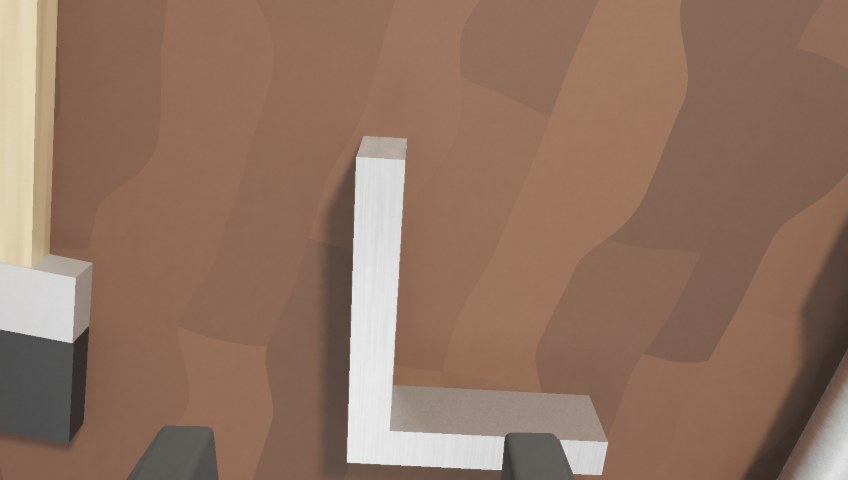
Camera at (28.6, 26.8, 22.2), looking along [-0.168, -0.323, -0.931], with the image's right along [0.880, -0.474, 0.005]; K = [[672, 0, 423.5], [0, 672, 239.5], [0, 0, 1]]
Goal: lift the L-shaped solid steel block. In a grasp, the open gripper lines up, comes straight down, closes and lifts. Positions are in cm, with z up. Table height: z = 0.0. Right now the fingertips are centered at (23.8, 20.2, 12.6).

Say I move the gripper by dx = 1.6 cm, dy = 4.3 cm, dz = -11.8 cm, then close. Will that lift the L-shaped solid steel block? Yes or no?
No

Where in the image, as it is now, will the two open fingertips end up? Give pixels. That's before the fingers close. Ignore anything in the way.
(287, 97) and (445, 101)

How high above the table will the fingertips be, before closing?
0.8 cm
